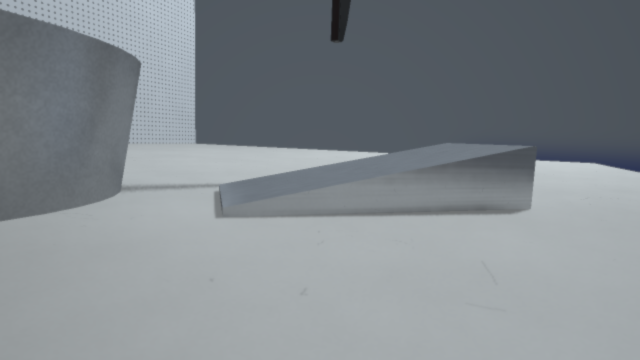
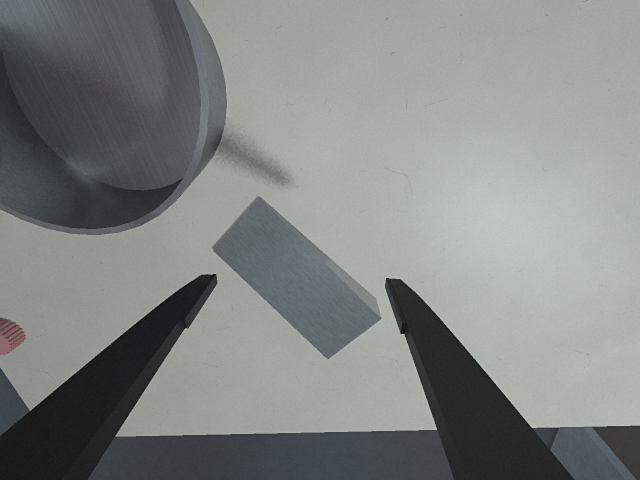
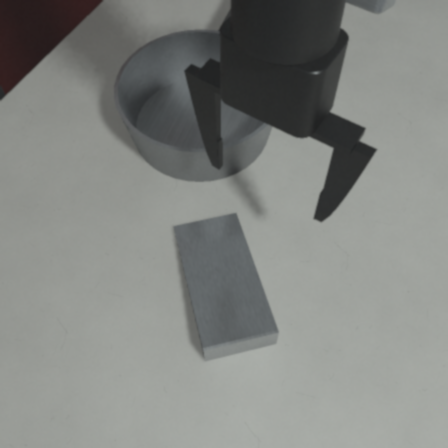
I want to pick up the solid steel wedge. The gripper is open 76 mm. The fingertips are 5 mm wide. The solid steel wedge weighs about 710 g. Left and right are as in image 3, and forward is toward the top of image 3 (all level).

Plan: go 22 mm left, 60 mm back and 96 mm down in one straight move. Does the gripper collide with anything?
Yes
